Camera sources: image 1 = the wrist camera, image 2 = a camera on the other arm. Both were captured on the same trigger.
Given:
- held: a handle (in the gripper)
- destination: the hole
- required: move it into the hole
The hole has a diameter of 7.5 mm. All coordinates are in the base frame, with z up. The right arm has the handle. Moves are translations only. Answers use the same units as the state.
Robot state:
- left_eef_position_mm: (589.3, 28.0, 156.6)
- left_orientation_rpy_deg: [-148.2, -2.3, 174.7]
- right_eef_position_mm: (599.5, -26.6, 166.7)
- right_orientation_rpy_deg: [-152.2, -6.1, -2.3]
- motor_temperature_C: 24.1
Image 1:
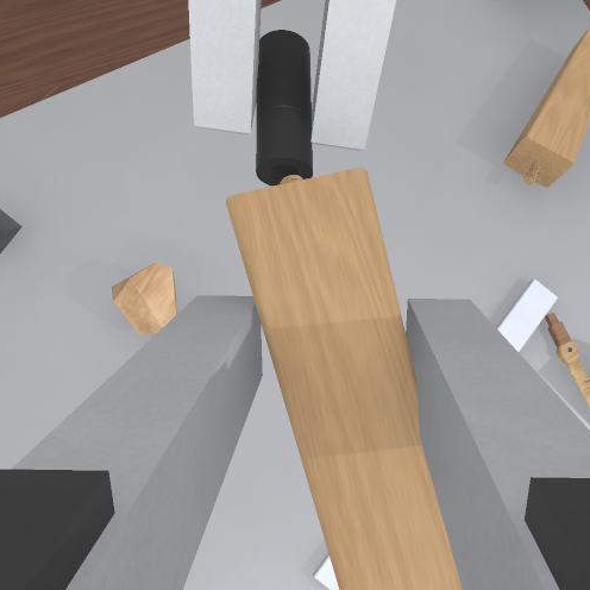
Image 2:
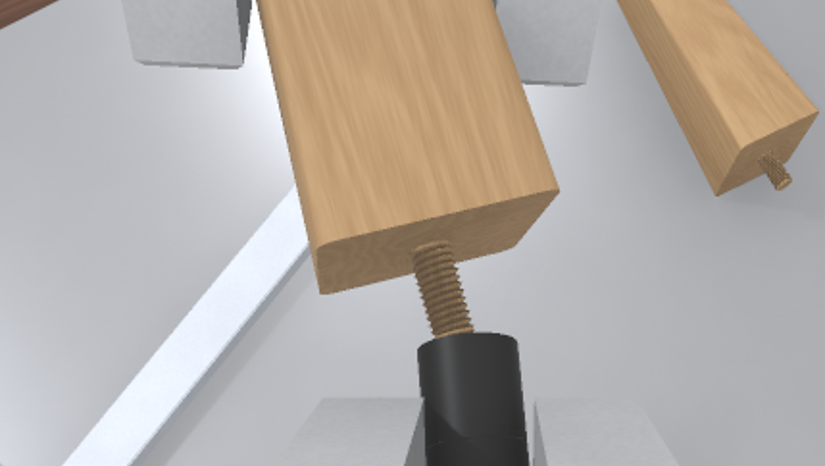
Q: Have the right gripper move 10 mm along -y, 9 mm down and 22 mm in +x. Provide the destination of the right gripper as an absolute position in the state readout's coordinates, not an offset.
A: (621.5, -36.6, 157.7)
